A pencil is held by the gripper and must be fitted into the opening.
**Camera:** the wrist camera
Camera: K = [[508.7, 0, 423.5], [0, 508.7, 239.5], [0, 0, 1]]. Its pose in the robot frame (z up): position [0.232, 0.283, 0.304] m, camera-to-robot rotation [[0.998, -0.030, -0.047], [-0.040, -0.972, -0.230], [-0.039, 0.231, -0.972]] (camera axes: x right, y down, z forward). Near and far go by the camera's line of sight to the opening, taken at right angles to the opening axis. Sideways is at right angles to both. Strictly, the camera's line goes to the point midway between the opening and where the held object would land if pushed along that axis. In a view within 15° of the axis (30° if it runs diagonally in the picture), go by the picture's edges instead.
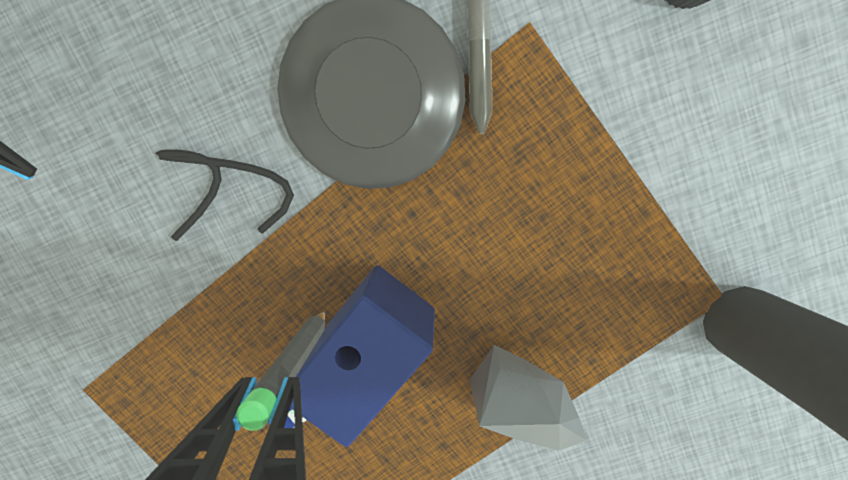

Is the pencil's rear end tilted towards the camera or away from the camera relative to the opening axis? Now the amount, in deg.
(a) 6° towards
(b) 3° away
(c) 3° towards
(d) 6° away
a

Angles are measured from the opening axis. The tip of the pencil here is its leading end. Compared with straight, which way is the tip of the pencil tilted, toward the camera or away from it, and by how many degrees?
Away from the camera, 6°

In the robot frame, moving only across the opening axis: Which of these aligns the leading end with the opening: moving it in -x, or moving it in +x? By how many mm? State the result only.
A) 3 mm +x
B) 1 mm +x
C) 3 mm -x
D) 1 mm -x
A

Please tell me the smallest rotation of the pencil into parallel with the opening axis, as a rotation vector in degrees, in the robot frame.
[5, -2, 0]

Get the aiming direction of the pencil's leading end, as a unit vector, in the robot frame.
[-0.04, -0.09, -0.99]

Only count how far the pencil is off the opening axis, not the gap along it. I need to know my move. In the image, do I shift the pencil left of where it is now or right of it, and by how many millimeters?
Right of it, 21 mm

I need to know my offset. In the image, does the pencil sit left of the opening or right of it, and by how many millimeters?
Left of it, 21 mm

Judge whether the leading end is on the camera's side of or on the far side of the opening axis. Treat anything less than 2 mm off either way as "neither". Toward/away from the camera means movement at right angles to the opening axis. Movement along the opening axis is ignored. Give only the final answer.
Camera's side

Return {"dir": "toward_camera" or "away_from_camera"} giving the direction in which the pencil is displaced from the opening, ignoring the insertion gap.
{"dir": "toward_camera"}

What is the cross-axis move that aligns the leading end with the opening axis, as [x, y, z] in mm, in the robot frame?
[2.6, -39.5, 0.0]

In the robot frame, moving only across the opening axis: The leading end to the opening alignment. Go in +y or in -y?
-y

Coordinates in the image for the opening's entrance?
(347, 358)

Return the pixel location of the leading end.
(323, 313)

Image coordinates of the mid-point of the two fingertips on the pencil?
(271, 382)

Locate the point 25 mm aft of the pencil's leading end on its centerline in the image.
(312, 329)

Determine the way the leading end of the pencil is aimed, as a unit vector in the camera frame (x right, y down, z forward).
[0.00, -0.14, 0.99]

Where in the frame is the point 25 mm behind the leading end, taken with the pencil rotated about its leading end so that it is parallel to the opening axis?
(310, 335)

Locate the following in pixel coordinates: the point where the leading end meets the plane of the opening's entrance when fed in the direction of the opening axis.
(337, 291)

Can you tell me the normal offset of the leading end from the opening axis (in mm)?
40
